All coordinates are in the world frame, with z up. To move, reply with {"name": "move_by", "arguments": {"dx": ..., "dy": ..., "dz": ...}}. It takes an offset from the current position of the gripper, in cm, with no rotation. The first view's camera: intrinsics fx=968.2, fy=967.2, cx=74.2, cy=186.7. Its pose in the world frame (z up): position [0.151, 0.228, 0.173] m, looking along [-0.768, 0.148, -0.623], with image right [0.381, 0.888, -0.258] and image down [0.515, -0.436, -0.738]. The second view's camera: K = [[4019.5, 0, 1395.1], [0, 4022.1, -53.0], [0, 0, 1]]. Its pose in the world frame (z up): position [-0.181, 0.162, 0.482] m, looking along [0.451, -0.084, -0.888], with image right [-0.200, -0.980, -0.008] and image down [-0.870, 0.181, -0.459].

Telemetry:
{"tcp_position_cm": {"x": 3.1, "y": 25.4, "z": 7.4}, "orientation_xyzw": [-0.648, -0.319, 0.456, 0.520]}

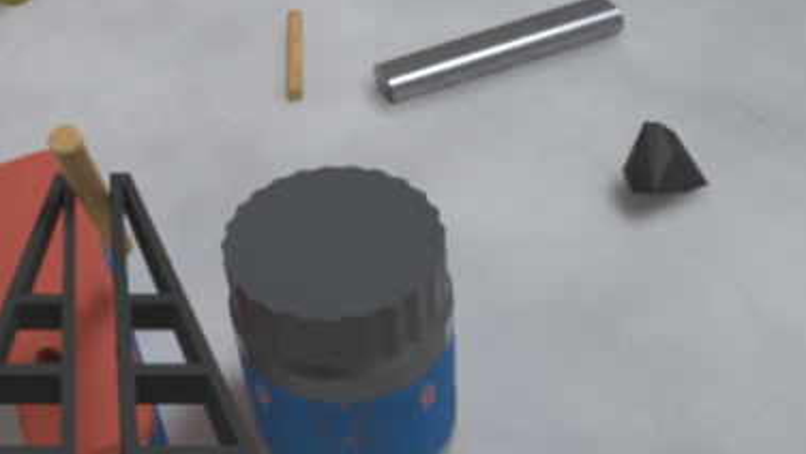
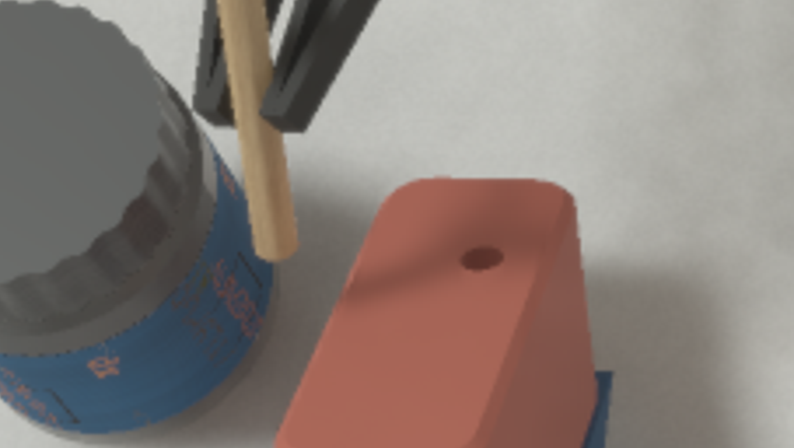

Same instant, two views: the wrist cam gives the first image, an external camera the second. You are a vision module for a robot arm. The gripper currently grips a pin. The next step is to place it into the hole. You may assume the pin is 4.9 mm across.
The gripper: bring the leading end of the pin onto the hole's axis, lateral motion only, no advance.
{"name": "move_by", "arguments": {"dx": 0.7, "dy": -2.2, "dz": -0.8}}
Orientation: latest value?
[-0.648, -0.319, 0.456, 0.520]
